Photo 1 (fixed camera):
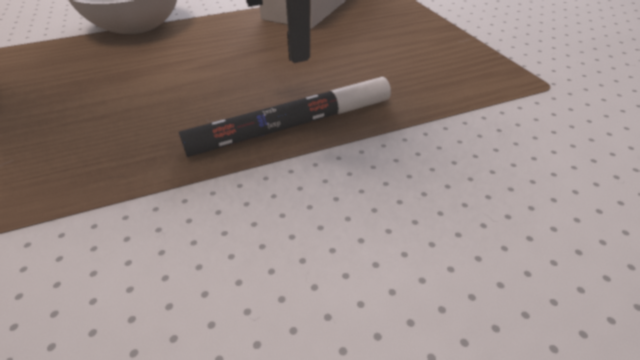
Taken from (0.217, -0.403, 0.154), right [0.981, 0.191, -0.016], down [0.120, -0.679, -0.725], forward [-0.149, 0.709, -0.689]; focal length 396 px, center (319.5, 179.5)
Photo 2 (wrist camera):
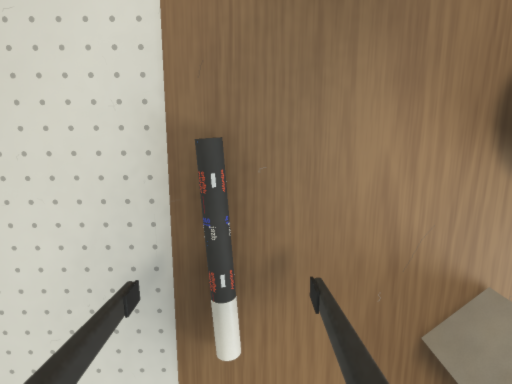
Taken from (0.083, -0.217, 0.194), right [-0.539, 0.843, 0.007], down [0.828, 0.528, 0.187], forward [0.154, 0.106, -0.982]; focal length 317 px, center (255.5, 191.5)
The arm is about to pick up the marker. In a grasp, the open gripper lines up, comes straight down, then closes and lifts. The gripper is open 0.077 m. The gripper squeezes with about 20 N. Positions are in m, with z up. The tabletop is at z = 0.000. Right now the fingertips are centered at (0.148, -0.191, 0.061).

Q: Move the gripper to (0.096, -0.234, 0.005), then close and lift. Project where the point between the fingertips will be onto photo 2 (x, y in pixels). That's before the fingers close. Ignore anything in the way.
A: (218, 135)

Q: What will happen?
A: It's held firmly, and lifts cleanly.
